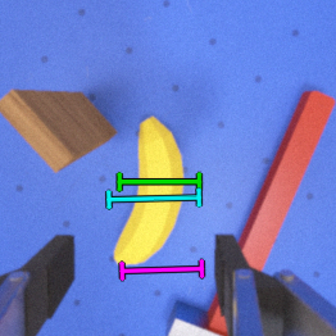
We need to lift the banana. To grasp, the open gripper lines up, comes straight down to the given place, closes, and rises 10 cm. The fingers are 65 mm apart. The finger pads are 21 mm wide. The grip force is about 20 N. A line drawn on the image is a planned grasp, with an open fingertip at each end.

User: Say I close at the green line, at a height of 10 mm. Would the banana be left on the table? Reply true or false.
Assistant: false
